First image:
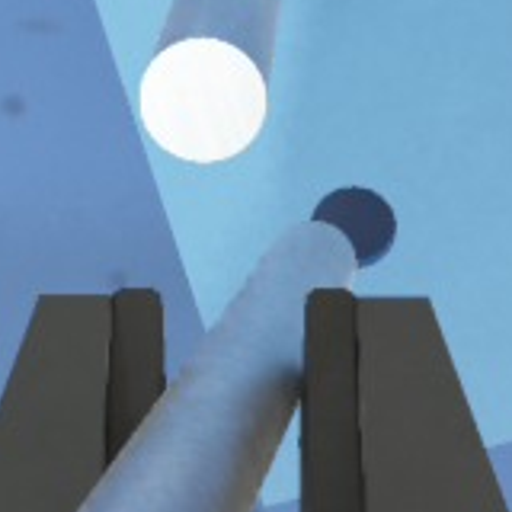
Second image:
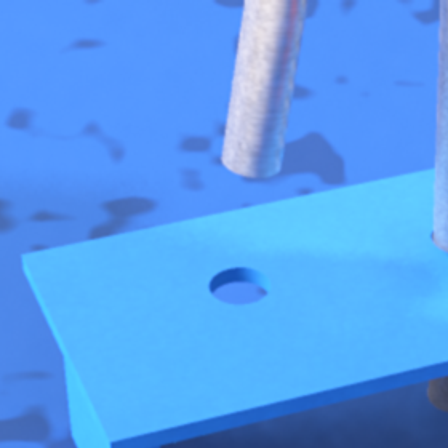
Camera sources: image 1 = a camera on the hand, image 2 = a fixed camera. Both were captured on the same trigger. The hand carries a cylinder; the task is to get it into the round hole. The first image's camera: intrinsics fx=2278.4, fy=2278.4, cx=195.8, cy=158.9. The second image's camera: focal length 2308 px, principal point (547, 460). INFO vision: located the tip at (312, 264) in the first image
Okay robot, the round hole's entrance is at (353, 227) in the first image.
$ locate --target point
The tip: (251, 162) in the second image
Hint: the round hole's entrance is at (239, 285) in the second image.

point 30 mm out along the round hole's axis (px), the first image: (353, 413)
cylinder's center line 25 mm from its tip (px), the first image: (262, 349)
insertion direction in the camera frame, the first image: [0.07, -0.27, 0.96]
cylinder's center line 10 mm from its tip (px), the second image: (268, 57)
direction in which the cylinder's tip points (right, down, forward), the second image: [-0.21, 0.79, 0.58]
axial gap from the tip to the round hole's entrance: 11 mm
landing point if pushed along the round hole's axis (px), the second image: (254, 269)
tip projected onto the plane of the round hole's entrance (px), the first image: (315, 205)
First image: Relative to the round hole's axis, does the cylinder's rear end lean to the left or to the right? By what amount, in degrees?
4 deg left
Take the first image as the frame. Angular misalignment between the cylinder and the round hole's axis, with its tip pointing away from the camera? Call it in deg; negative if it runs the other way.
9
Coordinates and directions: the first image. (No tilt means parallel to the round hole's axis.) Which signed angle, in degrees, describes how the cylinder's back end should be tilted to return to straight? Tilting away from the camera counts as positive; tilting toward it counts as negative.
+9°
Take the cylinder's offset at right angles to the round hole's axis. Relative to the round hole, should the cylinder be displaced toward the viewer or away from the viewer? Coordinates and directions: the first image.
Away from the viewer
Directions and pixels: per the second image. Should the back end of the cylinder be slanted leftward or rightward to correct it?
It should be slanted leftward.
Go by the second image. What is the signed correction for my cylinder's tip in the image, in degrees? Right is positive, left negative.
9°
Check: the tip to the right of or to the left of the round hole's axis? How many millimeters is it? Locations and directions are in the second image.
1 mm right
